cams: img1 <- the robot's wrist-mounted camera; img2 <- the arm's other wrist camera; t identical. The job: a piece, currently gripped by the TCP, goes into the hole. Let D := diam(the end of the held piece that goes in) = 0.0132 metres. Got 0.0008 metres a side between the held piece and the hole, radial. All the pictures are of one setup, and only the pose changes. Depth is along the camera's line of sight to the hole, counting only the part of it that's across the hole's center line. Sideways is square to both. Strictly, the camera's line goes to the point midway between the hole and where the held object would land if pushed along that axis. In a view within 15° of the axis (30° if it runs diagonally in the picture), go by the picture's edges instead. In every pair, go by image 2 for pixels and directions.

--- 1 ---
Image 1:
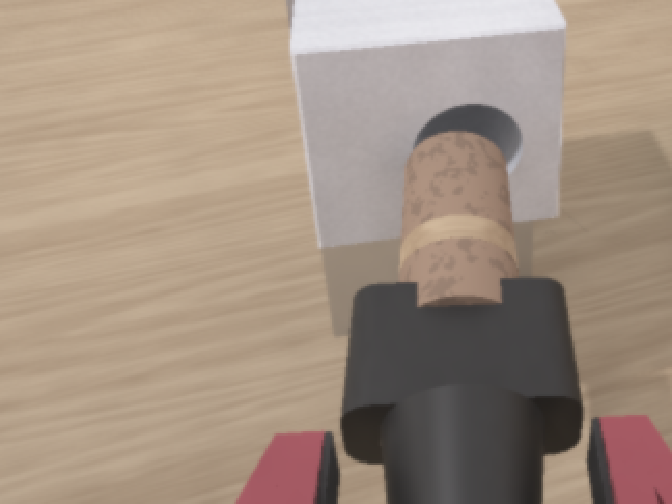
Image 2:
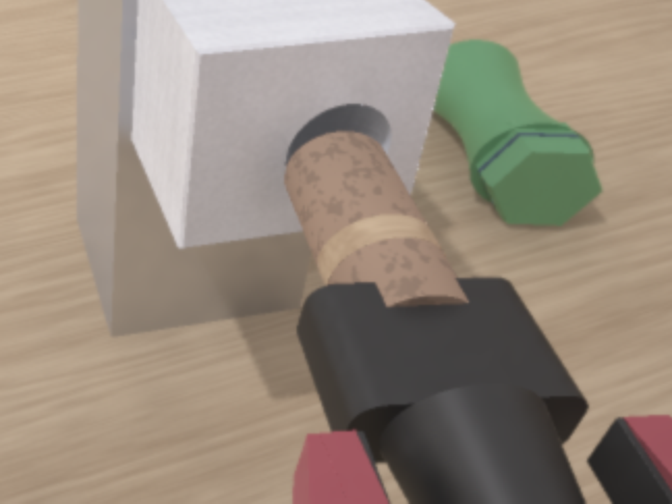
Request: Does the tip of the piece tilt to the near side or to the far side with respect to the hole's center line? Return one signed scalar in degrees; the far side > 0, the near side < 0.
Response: 0
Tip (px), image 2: [333, 168]

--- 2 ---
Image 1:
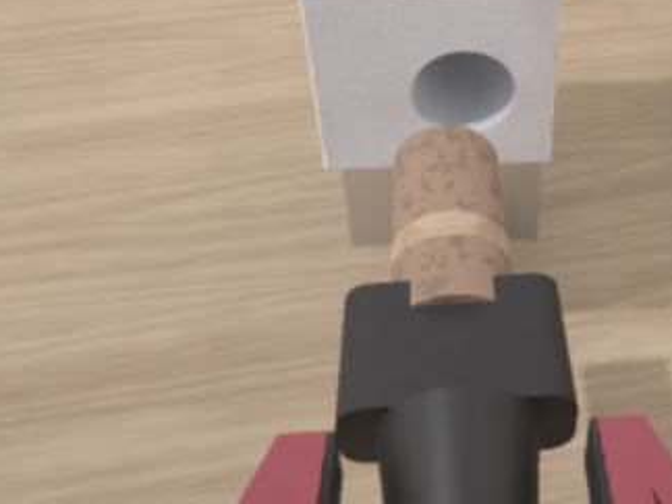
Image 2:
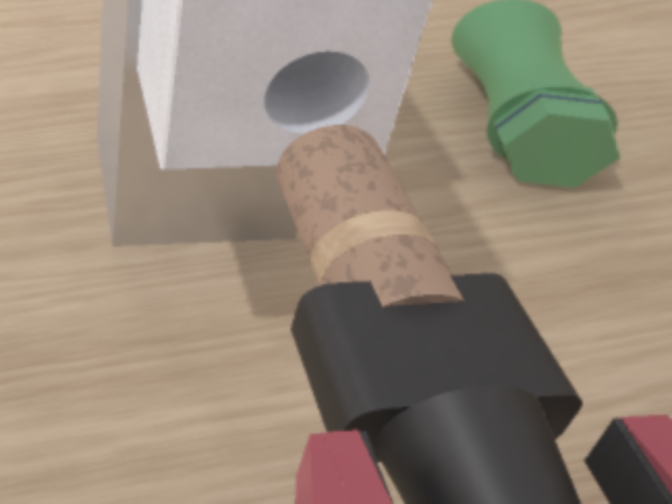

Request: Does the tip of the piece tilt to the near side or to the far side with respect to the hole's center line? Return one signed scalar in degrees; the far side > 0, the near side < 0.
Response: -3
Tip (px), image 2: [325, 160]

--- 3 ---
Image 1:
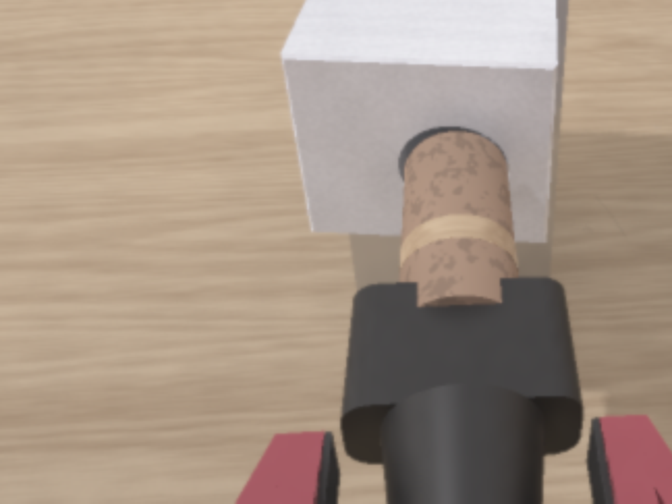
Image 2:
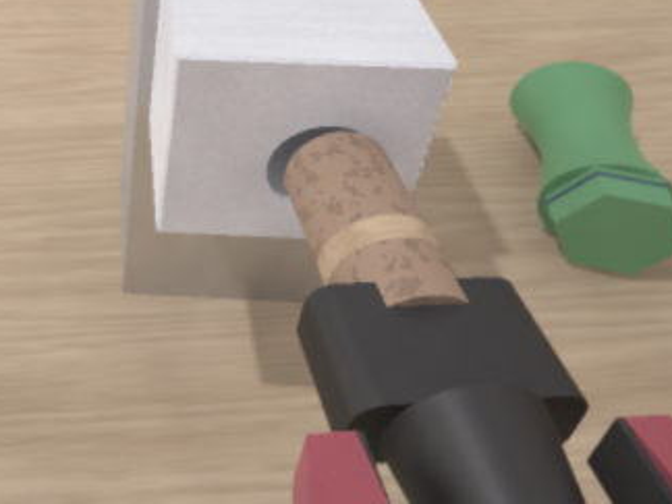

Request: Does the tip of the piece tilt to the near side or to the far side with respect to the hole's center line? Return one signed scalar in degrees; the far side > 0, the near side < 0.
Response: -3
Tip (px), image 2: [333, 168]

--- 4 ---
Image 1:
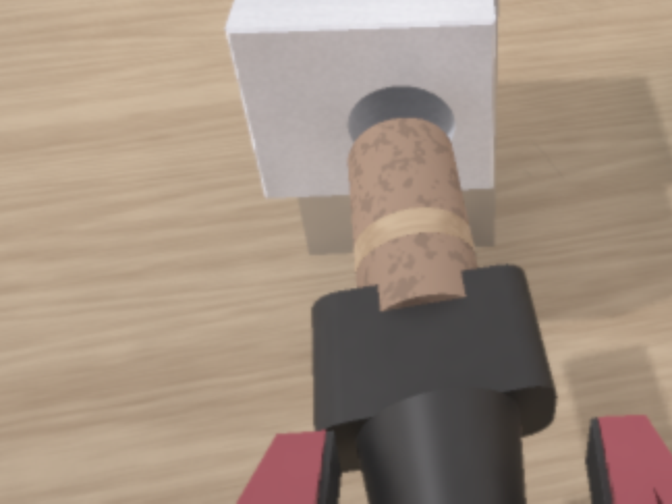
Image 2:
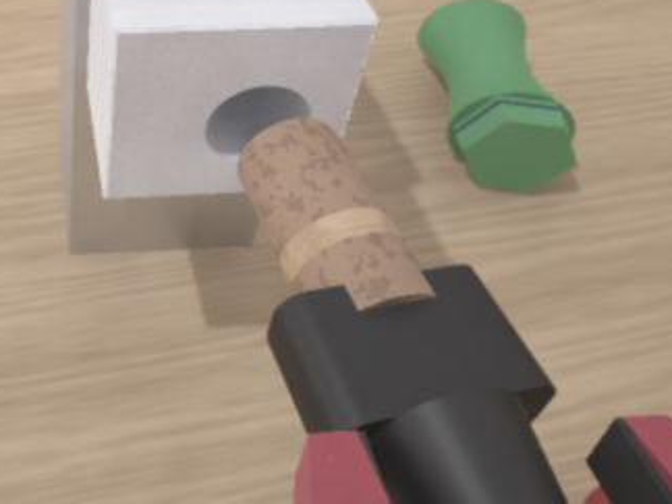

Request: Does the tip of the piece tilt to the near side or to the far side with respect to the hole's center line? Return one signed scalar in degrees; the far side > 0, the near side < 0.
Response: -5
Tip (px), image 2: [285, 153]

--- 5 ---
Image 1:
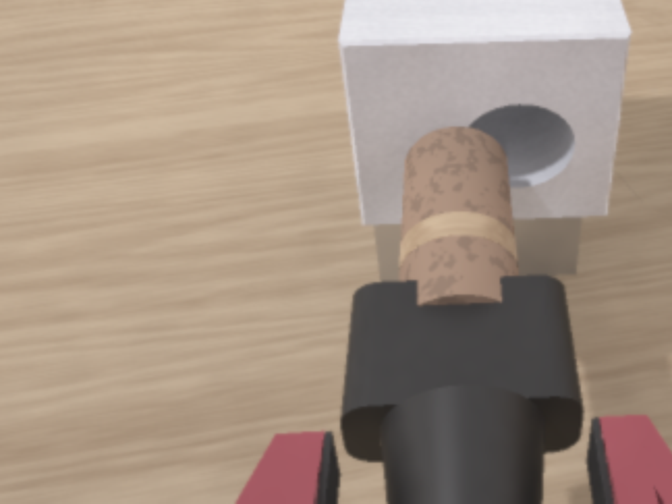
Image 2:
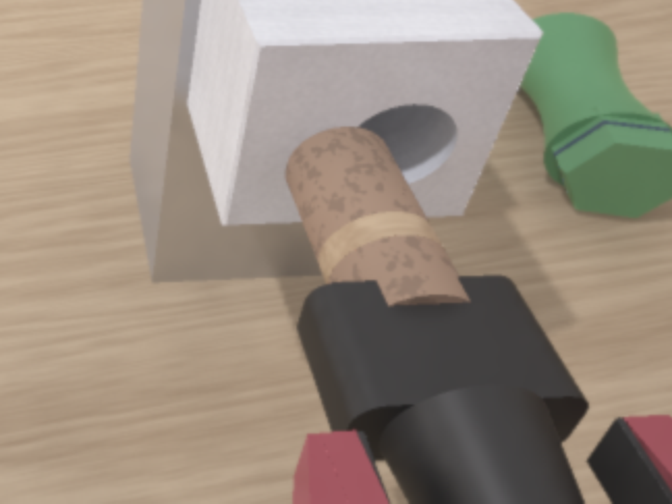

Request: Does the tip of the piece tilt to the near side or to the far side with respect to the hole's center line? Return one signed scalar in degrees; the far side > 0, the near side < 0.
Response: 0
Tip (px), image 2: [334, 162]
